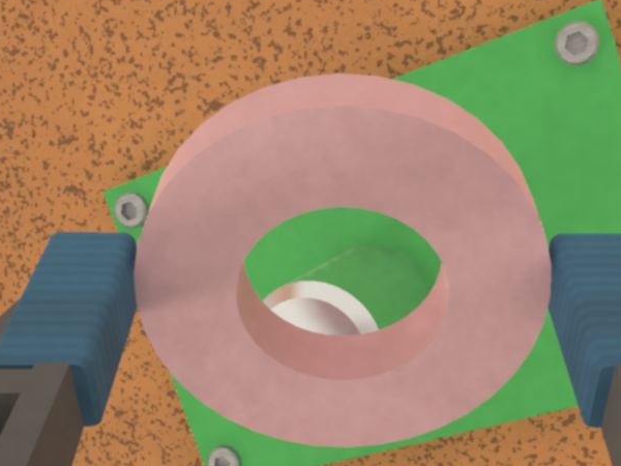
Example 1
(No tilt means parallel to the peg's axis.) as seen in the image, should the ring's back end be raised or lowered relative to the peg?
it should be raised.
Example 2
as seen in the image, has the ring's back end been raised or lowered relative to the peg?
it's been lowered.
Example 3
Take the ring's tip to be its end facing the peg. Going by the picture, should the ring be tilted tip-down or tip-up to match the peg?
tip-down
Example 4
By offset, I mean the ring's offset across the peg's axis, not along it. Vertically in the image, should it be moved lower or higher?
Lower
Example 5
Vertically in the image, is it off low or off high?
High
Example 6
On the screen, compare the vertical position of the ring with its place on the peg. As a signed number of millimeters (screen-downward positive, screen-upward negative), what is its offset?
-18.2 mm
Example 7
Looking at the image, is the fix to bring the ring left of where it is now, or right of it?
The fix is to bring it left.
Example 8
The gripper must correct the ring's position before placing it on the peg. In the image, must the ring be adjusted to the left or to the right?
To the left
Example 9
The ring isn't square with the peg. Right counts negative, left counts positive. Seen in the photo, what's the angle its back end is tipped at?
-16°
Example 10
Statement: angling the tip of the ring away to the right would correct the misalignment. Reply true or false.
true
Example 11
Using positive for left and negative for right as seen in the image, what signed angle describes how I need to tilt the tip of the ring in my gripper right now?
-16°
